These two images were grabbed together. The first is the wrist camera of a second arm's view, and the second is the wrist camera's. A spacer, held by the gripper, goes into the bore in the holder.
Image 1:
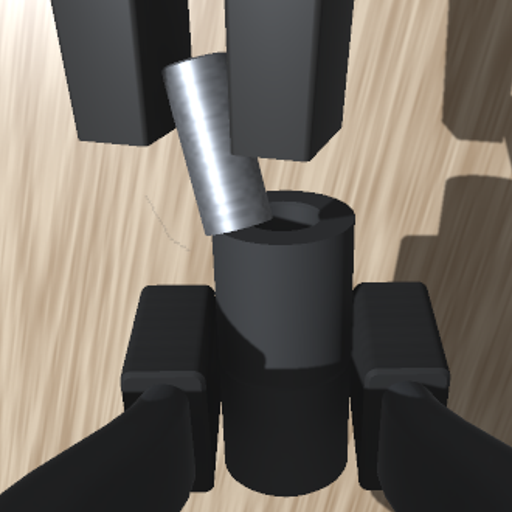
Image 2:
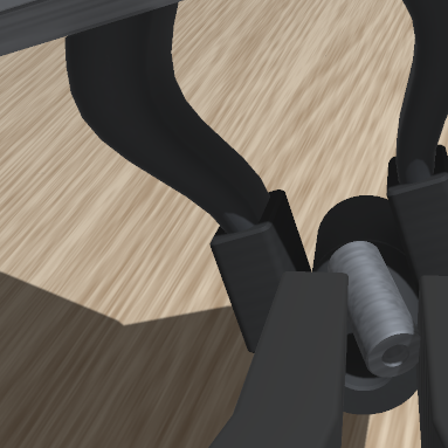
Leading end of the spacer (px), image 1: x=239, y=226
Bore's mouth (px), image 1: x=282, y=215
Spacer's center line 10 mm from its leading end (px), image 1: x=213, y=127
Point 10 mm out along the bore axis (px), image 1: x=281, y=135
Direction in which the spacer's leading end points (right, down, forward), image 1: [0.24, 0.95, 0.20]
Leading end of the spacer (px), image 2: x=354, y=263
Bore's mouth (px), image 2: x=363, y=361
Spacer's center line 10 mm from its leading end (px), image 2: x=378, y=316
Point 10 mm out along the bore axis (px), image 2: x=362, y=405
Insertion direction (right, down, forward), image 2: [0.00, -0.32, 0.95]
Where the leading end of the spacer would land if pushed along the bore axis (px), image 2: x=355, y=241
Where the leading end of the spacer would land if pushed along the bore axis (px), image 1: x=241, y=281
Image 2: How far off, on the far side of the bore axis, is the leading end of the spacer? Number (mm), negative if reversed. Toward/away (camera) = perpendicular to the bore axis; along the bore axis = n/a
-18.4
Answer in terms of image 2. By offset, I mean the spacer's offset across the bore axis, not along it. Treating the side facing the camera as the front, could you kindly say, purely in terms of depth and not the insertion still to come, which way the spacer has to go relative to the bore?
Toward the back
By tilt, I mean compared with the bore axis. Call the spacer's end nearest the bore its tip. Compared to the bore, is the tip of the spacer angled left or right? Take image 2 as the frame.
Left.
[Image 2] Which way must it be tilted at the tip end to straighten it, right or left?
right
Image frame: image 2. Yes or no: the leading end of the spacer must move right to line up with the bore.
Yes
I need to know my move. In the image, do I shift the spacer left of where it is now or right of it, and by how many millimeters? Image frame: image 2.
Right of it, 1.7 mm
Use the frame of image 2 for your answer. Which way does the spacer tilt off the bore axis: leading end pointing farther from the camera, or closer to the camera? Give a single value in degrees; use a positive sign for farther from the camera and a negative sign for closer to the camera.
-12
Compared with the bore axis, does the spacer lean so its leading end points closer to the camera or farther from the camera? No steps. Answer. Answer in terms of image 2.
Closer
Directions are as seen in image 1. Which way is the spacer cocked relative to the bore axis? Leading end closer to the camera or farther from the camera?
Closer
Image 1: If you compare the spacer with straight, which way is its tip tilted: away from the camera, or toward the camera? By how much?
Toward the camera, 18 degrees
